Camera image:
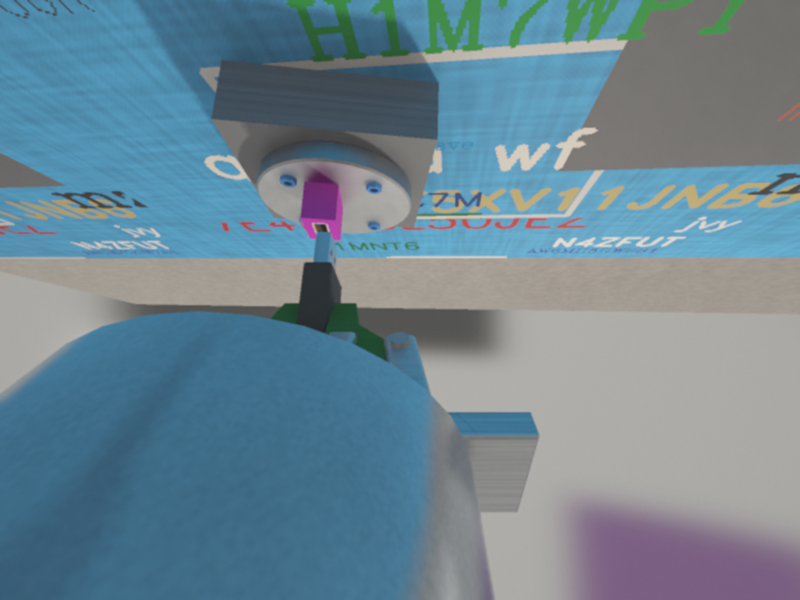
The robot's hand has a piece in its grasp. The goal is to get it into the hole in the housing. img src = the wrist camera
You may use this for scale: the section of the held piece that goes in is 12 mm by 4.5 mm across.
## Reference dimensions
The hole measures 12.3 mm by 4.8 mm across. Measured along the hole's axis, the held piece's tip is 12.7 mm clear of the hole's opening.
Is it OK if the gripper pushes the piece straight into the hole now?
No. Swing the piece's tail end 10.1° farther from the camera, pivoting on its tip. Roll it 5.3° clockwise, as seen from its tail end. Move the piece 2.3 mm left and 22.2 mm farther from the camera. Then slide it straight in.
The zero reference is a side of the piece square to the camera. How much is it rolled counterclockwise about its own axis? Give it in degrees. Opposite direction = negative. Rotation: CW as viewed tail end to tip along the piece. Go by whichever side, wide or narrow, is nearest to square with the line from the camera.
14.3
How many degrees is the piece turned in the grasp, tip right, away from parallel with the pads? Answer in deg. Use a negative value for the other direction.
0.0
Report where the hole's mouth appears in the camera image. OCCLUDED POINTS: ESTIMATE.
(321, 230)
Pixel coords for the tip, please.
(327, 241)
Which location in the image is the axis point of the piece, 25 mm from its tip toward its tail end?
(320, 313)
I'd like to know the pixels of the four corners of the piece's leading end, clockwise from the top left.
(316, 231), (330, 231), (337, 250), (324, 250)
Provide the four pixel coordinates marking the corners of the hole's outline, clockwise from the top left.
(313, 223), (326, 224), (329, 236), (318, 235)
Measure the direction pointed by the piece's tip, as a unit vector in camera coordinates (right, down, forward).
[0.00, -0.93, 0.37]
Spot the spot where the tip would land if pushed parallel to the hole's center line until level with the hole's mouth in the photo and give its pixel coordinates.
(330, 205)
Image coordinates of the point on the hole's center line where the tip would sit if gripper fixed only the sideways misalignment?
(319, 261)
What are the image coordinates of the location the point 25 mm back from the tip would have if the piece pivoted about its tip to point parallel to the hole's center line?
(320, 317)
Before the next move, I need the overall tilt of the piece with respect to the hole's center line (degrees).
10.1°
